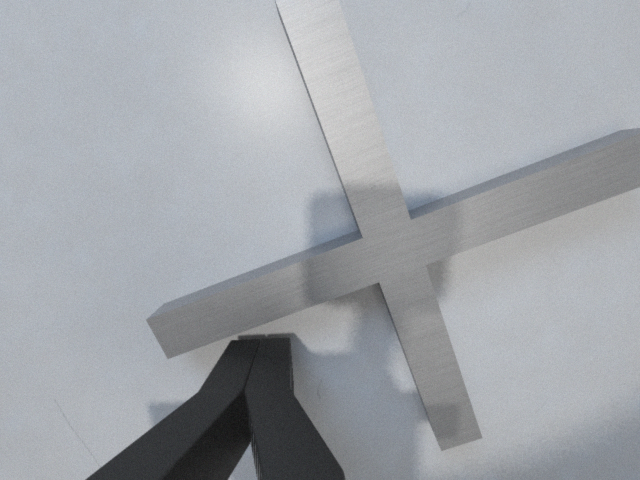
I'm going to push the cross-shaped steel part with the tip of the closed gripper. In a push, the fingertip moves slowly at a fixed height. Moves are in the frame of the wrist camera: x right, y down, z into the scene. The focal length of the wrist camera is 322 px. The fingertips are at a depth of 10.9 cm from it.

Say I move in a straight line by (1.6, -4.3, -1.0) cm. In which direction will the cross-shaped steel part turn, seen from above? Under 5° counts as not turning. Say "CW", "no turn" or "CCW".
CW
